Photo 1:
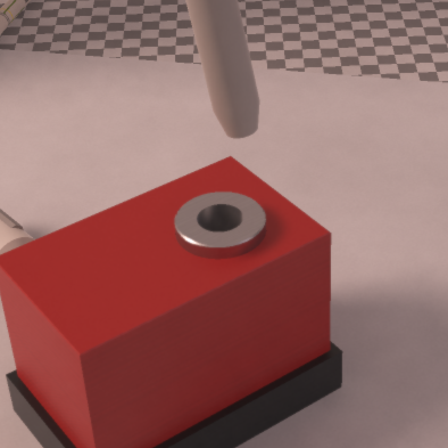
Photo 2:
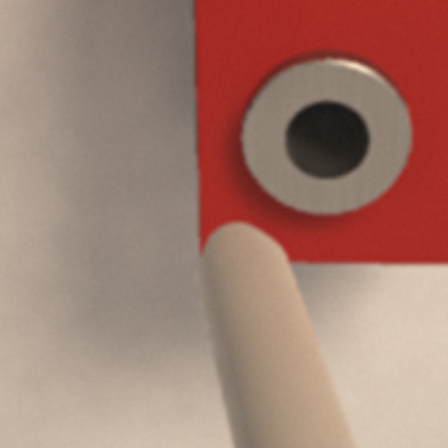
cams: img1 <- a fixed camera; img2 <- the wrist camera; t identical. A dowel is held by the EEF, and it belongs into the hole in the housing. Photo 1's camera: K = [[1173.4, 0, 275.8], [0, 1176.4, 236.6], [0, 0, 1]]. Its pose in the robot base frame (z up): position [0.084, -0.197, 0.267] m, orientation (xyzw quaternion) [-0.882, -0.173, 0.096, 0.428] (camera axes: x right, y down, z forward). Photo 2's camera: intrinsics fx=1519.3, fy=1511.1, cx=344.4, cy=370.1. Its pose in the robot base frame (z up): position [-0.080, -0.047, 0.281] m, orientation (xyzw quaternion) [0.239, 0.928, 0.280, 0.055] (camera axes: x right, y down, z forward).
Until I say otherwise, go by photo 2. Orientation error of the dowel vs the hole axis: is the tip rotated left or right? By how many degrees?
Left, 8 degrees
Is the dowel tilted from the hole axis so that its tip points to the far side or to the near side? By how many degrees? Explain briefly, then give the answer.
If it were straight, the dowel would be seen about 29° from end-on
It's seen about 24° from end-on
Its back end leans 29 - 24 = 5° to the near side, so its tip points to the far side
Answer: Far side, 5 degrees
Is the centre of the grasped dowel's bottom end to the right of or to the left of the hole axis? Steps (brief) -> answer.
Tip at (236, 252), hole at (327, 140)
Gap along the axis ≈ 36.1 mm
Pushed straight in, it lands at (242, 139)
Its miss has a component of 84.6 px left
Scale that way ≈ 6.52 px/mm
Offset = 84.6 / 6.52 = 13.0 mm
Answer: Left
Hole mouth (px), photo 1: (220, 217)
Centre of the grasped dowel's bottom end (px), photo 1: (242, 129)
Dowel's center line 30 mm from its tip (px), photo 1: (217, 23)
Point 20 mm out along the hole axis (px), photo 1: (216, 159)
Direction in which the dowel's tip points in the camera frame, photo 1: [0.18, 0.81, 0.56]
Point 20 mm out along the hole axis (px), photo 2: (330, 199)
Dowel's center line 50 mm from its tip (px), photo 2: (291, 437)
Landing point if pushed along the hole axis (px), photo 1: (247, 239)
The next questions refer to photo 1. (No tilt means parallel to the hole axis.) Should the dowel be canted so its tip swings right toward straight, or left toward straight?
Left
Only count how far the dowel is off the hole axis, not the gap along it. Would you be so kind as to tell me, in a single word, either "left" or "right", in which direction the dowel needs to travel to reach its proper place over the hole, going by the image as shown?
left
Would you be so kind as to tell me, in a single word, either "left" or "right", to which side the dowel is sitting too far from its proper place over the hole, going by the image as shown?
right
